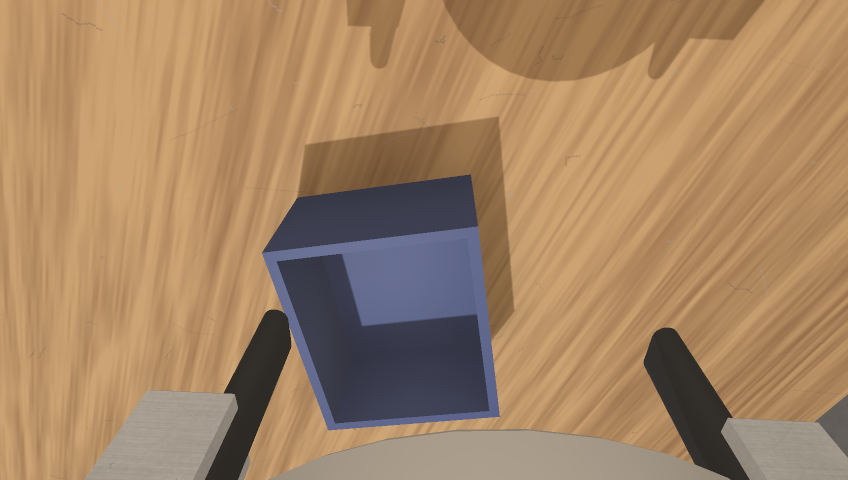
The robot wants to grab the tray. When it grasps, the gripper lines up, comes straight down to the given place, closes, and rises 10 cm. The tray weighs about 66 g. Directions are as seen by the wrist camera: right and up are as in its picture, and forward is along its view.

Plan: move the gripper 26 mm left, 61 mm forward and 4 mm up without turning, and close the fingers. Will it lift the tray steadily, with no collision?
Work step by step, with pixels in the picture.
Open fingertips: (267, 286) and (498, 296)
Their height above the table: 39 mm
Way in: clear.
The fingers overlap it by 6 mm from their tips.
Width at the pads: 76 mm
Once gripped, the pads press on it about 10° from head-on.
Weight: about 66 g
Center of mass: (398, 299), 19 mm horizontally from the middle of where it's gripped
The pads can hold that.
Answer: Yes.
